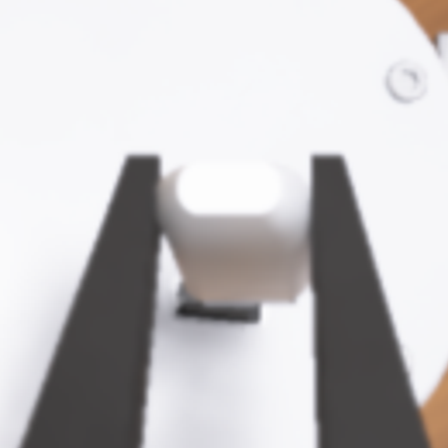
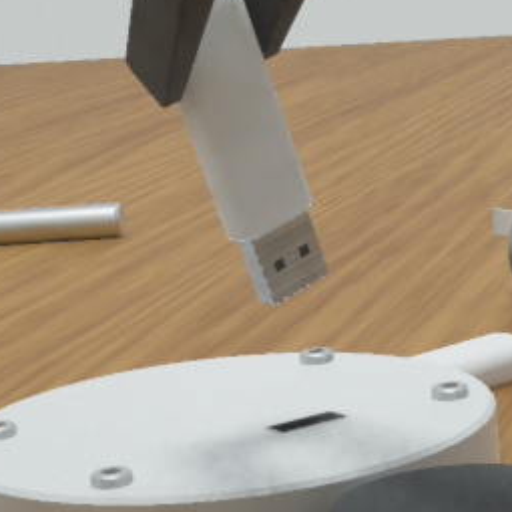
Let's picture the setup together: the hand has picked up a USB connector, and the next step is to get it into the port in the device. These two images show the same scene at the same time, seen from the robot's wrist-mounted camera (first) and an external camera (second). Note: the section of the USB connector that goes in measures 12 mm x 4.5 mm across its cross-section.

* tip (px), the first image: (250, 288)
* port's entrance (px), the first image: (219, 303)
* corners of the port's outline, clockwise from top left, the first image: (177, 280), (263, 290), (260, 325), (174, 315)
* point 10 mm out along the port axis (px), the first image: (235, 291)
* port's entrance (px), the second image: (306, 422)
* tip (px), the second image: (295, 288)
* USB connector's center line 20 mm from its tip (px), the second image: (255, 176)
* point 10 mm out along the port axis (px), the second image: (301, 363)
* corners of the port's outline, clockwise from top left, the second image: (267, 427), (329, 411), (345, 416), (282, 432)
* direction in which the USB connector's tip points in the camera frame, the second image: [0.29, 0.88, 0.37]
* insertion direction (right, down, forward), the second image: [0.07, 0.97, 0.22]
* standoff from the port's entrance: 23.2 mm
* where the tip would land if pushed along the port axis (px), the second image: (307, 425)
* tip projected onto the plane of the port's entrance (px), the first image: (210, 316)
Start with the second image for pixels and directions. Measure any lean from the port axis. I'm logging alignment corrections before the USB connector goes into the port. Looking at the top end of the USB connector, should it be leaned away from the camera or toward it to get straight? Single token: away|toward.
away
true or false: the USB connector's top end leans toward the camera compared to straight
true
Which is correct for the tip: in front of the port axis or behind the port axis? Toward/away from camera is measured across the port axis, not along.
in front
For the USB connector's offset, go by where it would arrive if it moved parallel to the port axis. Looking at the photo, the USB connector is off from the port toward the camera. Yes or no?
Yes
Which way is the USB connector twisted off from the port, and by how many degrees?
Counterclockwise, 4°
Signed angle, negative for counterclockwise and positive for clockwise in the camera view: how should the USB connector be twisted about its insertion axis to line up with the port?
4°
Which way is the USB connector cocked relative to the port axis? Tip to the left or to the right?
right
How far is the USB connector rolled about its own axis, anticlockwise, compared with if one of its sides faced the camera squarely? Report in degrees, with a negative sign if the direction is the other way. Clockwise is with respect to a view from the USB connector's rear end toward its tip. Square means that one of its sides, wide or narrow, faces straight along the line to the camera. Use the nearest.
32
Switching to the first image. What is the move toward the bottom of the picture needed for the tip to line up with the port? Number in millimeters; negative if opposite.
-2.0
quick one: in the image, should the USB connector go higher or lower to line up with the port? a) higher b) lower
a
